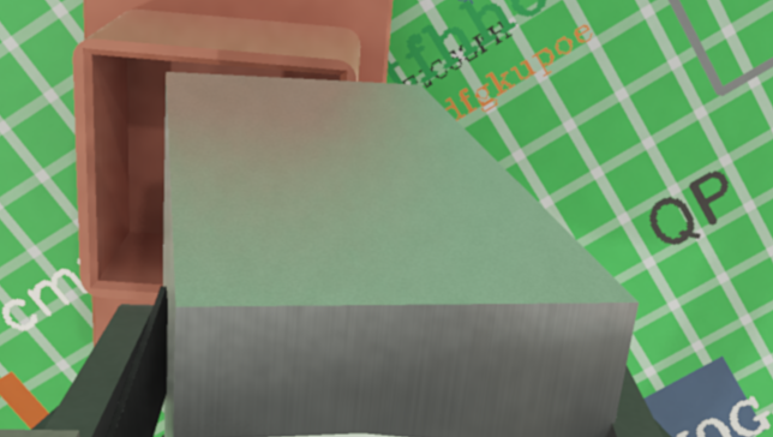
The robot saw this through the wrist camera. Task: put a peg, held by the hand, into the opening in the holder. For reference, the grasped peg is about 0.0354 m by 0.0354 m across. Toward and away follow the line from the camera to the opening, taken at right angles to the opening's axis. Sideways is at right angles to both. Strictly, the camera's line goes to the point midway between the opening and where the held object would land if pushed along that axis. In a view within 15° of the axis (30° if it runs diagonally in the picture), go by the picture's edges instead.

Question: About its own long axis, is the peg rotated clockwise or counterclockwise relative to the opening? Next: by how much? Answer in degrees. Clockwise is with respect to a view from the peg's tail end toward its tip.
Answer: Clockwise, 1°
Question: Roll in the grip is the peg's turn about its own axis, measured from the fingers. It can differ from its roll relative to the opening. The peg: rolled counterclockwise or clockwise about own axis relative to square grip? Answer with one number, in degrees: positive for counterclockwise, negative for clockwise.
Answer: -3
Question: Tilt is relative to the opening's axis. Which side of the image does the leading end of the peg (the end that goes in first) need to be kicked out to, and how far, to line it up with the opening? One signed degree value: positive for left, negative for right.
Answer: -11°
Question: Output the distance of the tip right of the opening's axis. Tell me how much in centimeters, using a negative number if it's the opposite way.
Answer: +1.13
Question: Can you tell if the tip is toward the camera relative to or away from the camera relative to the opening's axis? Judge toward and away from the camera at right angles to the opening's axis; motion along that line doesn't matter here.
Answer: Toward
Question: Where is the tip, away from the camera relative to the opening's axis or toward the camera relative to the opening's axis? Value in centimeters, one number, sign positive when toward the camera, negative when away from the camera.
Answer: +0.58
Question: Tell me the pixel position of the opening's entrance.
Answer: (214, 183)
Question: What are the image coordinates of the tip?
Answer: (290, 198)
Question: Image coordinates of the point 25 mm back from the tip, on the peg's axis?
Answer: (314, 266)
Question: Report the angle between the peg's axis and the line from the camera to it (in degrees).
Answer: 21°
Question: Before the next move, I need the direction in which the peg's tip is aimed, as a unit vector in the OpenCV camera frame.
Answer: [-0.25, -0.37, 0.90]
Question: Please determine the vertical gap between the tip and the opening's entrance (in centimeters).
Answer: 1.05 cm
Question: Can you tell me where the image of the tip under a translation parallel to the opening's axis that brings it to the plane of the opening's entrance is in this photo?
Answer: (296, 176)
